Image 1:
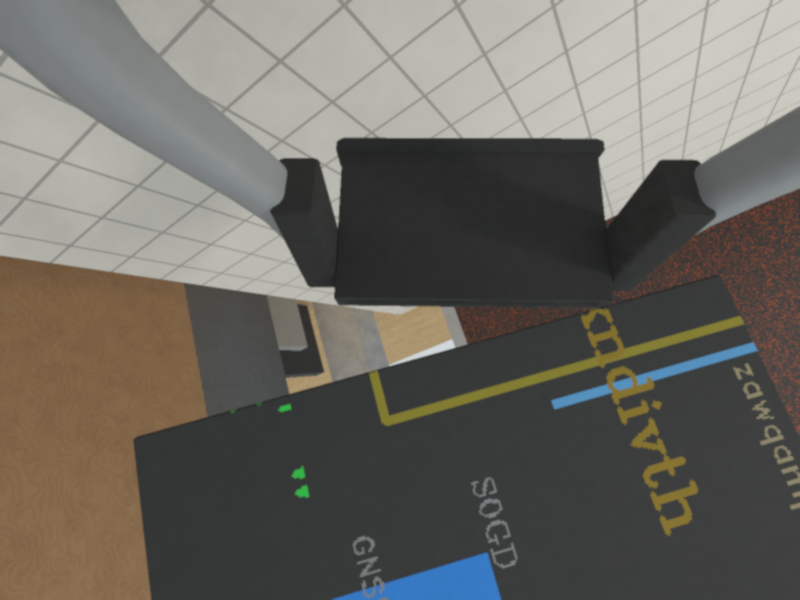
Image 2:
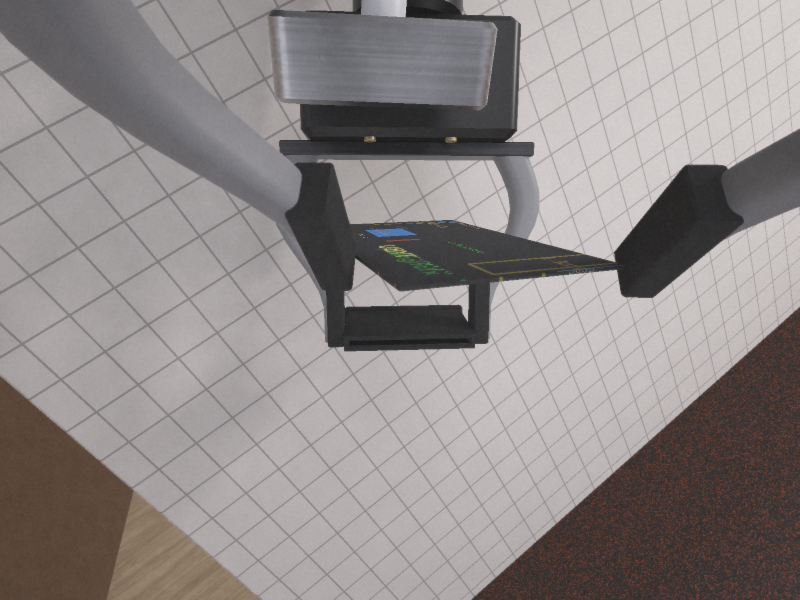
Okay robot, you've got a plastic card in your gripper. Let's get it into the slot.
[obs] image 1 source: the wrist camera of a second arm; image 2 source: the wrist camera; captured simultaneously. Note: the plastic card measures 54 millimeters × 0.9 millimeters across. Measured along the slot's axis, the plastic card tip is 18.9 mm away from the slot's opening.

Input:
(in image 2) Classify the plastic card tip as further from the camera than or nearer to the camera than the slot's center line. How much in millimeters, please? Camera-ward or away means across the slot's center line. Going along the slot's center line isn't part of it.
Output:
Nearer, 57.7 mm
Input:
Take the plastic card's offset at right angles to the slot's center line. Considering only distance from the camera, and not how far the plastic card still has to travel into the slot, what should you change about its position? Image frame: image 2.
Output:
Move it farther from the camera
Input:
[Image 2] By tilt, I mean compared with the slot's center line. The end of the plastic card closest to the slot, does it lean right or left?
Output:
It leans left.
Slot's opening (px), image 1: (470, 303)
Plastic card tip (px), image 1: (435, 353)
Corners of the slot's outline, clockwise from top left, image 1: (346, 300), (597, 303), (593, 306), (348, 303)
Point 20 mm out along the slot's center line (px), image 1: (472, 394)
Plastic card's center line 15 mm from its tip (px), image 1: (488, 531)
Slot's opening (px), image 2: (410, 342)
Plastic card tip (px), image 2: (387, 223)
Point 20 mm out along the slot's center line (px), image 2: (414, 361)
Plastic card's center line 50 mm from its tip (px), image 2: (446, 246)
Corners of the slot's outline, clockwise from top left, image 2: (349, 341), (470, 338), (469, 343), (349, 346)
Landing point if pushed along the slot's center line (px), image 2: (385, 217)
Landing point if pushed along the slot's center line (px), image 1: (435, 164)
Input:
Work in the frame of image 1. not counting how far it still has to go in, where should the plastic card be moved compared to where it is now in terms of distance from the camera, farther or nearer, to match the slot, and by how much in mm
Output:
farther, 57.5 mm
